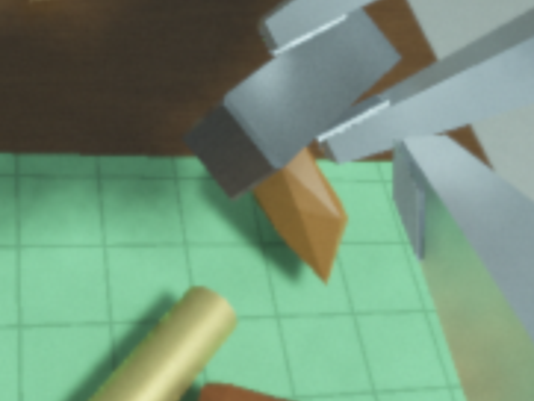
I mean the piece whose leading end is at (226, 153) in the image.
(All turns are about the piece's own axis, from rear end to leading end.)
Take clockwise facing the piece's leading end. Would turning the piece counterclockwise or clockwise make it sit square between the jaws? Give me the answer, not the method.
Clockwise
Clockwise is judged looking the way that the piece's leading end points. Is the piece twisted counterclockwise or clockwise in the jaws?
Clockwise
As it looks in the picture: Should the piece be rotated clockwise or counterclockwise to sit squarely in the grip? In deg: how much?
15° clockwise
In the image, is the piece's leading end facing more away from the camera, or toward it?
Toward
